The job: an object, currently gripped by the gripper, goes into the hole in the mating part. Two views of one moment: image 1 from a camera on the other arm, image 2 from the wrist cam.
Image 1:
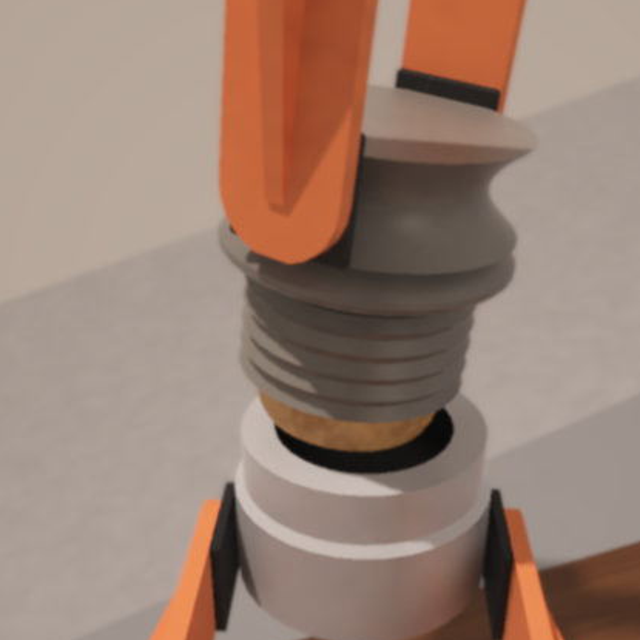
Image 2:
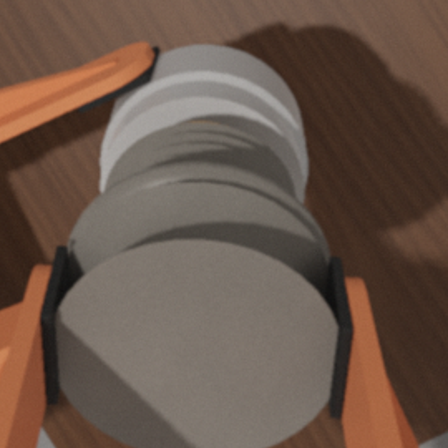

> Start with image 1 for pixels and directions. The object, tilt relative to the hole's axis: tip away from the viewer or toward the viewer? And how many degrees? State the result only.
Away, 2°

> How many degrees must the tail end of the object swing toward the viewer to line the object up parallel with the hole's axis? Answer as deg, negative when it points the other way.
-2

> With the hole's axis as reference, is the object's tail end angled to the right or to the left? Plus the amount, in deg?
Right, 6°

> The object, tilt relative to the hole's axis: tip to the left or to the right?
Left

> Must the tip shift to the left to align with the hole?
No

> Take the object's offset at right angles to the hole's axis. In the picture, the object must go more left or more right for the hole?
More right

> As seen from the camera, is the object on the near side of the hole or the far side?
far

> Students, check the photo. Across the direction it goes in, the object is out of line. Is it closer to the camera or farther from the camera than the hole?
Farther

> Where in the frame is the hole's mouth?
(364, 423)

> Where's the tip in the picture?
(345, 402)

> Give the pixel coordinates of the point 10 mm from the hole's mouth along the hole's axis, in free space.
(365, 374)

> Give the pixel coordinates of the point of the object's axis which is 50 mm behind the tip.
(382, 129)

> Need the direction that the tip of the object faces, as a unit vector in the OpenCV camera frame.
[-0.12, 0.89, 0.45]

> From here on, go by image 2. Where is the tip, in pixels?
(199, 183)

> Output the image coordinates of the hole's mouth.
(201, 191)

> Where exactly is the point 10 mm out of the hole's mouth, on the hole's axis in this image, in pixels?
(199, 214)

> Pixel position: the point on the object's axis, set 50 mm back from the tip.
(194, 349)

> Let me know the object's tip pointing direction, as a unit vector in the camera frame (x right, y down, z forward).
[0.06, -0.47, 0.88]

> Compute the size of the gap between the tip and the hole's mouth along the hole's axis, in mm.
3.3 mm

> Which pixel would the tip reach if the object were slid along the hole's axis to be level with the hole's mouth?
(200, 176)

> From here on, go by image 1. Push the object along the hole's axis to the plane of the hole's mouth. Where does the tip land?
(345, 418)
